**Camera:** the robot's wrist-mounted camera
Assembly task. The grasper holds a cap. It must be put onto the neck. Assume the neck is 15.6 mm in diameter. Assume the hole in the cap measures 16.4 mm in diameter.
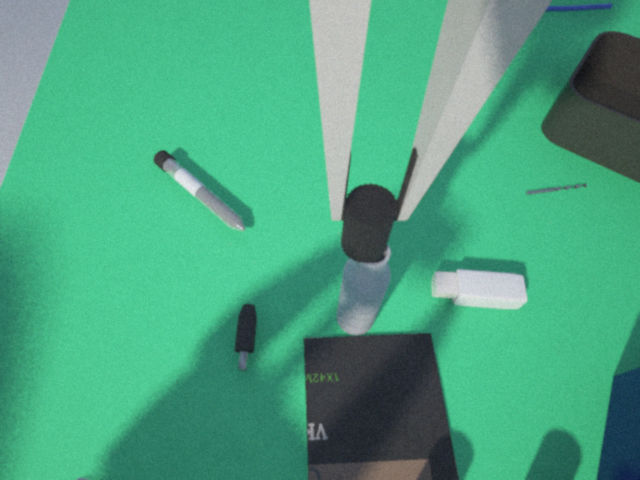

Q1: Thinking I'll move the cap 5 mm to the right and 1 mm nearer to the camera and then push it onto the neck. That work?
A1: Yes. It's already straight, so go ahead.

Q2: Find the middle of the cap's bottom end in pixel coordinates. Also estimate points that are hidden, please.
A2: (363, 243)

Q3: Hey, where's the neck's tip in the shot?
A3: (373, 250)

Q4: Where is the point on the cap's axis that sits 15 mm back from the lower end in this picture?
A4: (367, 225)

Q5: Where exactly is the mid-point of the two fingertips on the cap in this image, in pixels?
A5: (368, 217)

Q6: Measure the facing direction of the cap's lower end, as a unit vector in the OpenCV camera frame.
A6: [0.00, 0.51, 0.86]

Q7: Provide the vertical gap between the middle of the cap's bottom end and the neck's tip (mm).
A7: 3 mm

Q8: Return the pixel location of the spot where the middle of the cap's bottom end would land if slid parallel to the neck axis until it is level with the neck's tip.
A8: (362, 246)
